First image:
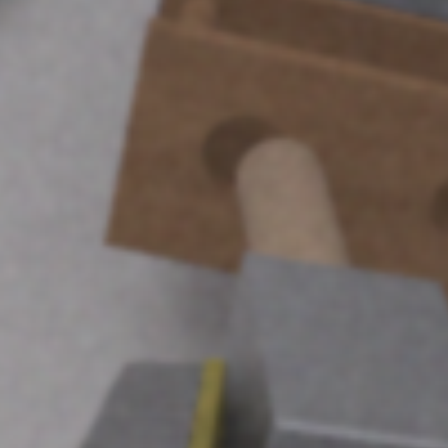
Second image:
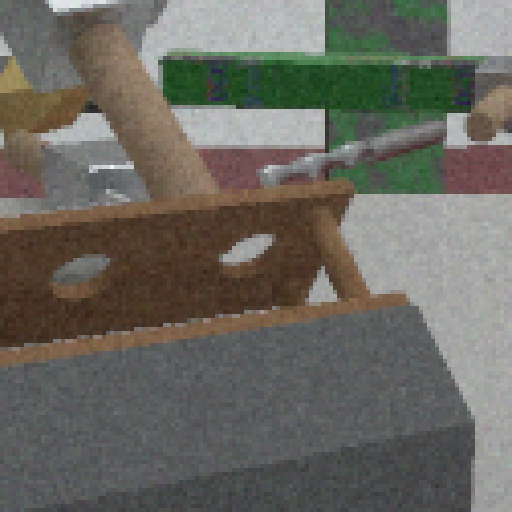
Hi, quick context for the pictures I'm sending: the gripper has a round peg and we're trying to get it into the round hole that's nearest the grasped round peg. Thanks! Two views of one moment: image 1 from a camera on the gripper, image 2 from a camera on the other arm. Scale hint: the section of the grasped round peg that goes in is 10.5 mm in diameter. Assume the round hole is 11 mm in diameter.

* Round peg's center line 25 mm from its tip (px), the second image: [147, 130]
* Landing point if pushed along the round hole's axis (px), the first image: [279, 172]
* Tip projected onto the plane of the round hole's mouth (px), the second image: [219, 249]
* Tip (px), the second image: [217, 245]
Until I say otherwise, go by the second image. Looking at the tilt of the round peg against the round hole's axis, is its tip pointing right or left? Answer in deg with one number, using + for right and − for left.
6
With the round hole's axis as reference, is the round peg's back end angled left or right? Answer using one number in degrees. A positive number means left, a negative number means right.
6
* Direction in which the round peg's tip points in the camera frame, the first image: [-0.13, -0.42, 0.90]
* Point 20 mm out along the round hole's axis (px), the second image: [202, 150]
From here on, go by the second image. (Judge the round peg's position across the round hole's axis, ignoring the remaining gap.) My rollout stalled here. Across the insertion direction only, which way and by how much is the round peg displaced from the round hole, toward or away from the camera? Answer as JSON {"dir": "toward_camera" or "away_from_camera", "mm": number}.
{"dir": "toward_camera", "mm": 1}
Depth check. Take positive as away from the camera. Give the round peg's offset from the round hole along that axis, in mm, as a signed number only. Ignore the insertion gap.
-1
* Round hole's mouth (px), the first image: [246, 157]
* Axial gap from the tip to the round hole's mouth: 1 mm
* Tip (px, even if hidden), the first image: [279, 174]
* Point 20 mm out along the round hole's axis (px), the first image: [233, 227]
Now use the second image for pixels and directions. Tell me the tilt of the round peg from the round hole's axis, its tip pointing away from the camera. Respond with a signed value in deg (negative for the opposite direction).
6
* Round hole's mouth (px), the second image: [244, 242]
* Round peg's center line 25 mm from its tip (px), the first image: [300, 266]
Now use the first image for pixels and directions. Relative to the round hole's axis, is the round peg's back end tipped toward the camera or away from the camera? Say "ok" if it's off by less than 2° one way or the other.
ok
